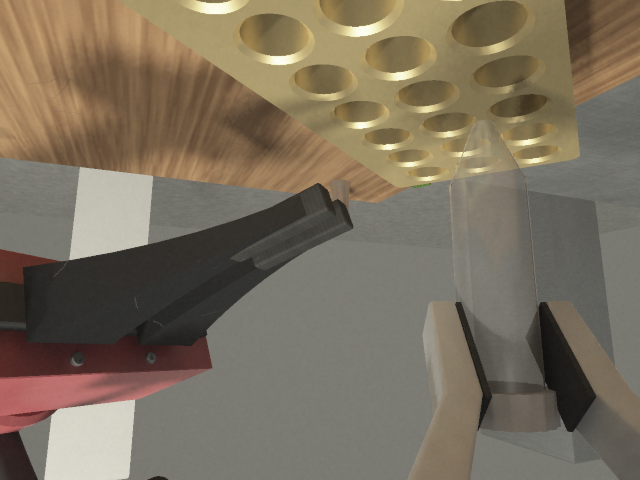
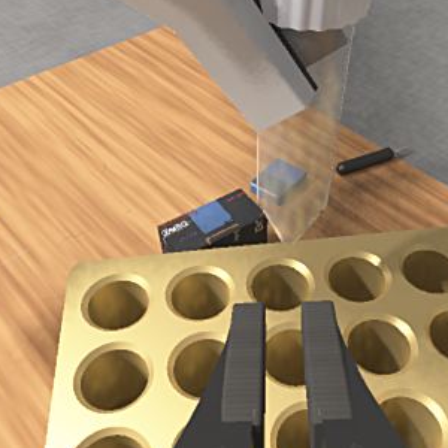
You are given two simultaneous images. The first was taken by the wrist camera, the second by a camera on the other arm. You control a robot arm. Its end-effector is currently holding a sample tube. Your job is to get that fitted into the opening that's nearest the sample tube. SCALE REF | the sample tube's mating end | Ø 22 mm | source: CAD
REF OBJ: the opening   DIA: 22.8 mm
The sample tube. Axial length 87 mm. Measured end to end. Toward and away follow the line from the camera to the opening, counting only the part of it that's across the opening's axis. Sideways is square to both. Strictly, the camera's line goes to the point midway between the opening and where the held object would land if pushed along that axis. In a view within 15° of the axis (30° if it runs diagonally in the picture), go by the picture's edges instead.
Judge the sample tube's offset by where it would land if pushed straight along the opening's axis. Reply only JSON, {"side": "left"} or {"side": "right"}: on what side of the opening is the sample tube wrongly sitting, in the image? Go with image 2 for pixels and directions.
{"side": "right"}

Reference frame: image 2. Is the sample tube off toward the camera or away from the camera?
toward the camera

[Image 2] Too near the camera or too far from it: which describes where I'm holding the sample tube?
Too near the camera.

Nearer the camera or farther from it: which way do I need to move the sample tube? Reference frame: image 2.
Farther from it.
